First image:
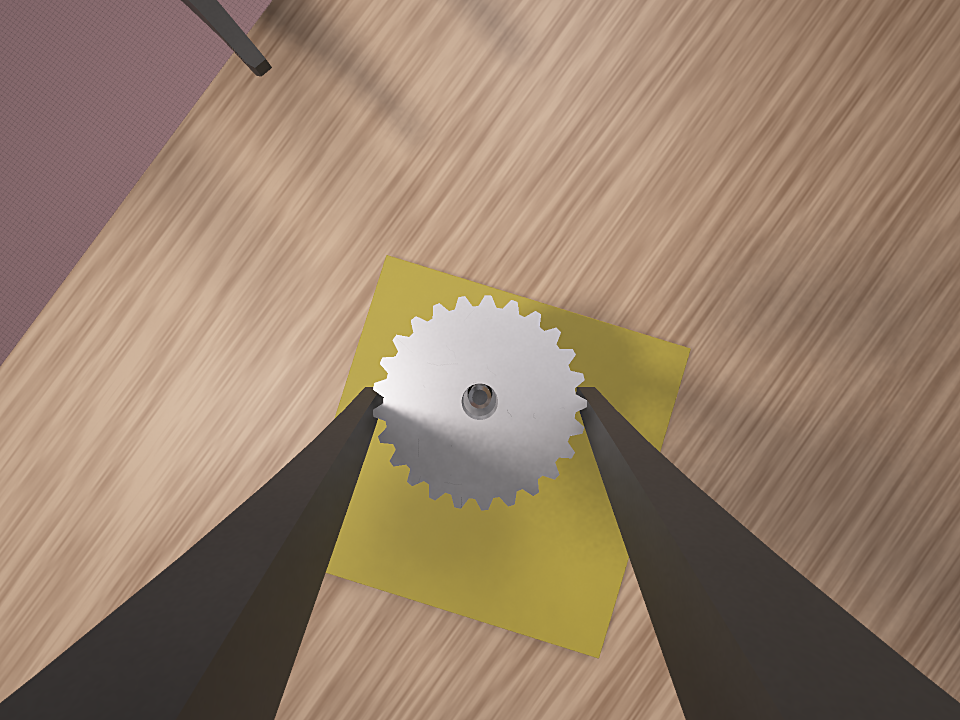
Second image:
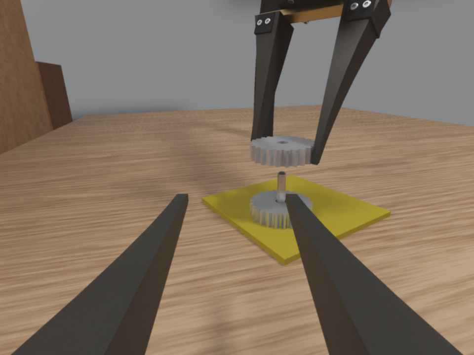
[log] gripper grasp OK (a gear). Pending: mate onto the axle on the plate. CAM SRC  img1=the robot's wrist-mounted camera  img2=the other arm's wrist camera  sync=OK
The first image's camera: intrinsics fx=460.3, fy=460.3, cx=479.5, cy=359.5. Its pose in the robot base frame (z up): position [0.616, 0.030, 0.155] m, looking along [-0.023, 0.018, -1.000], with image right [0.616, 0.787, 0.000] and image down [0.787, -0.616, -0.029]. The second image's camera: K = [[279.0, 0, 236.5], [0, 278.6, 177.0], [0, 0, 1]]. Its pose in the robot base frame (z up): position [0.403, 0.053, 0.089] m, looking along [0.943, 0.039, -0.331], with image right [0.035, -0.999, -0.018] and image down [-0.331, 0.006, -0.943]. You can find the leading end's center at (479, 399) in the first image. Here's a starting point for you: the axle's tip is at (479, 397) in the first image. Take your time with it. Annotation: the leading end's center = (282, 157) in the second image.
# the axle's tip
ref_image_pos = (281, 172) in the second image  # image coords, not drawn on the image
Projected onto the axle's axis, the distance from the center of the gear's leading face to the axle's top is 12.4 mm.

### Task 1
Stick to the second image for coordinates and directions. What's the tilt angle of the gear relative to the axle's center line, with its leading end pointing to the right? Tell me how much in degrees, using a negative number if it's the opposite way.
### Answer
0
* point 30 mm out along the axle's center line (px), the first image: (479, 404)
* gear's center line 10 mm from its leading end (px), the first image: (479, 401)
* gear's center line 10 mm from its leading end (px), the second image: (282, 145)
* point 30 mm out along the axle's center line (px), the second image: (283, 135)
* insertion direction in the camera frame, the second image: [0.02, 0.94, 0.33]
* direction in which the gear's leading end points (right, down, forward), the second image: [0.03, 0.94, 0.34]
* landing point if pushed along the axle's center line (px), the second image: (281, 172)
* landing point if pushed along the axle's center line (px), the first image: (479, 397)
